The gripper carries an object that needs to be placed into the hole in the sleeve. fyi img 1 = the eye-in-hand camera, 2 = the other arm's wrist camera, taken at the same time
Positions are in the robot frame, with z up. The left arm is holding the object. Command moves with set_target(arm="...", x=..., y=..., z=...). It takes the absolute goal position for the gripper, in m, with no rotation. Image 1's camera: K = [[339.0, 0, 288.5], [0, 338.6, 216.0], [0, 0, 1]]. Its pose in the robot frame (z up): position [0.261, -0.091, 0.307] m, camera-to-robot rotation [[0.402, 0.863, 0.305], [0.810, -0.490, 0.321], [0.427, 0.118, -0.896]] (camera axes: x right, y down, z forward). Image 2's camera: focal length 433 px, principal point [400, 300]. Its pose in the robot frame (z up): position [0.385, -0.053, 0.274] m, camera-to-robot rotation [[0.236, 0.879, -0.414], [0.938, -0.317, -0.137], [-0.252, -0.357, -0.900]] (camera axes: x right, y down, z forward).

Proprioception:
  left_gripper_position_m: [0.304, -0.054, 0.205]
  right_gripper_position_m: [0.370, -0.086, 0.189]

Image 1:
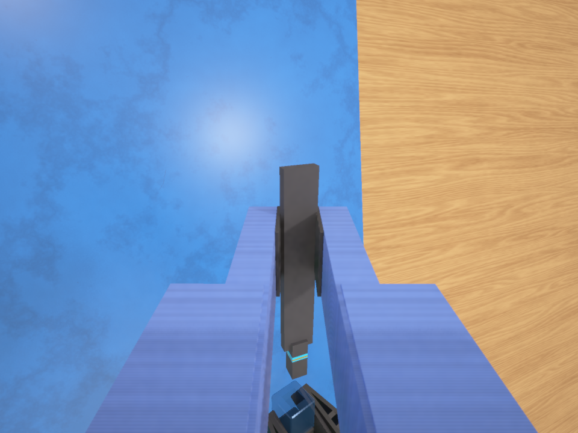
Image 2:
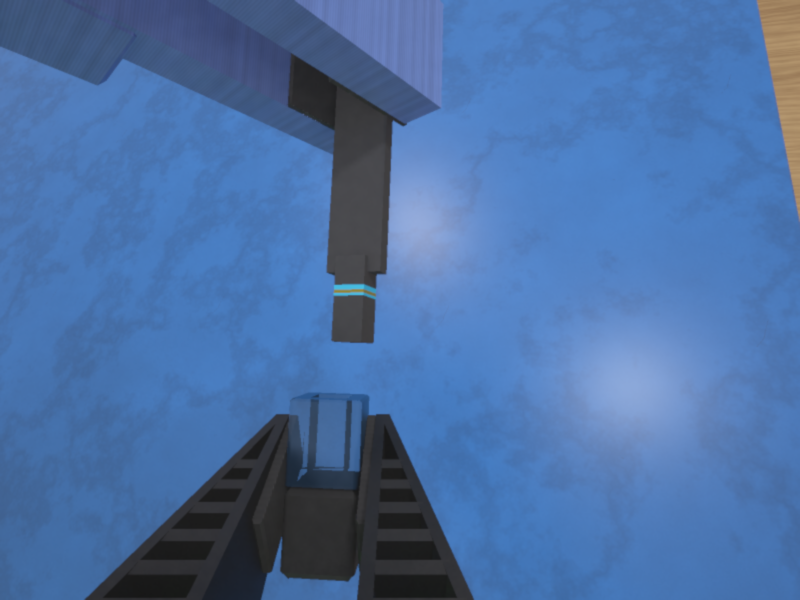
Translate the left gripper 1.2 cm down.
set_target(arm="left", x=0.304, y=-0.054, z=0.193)
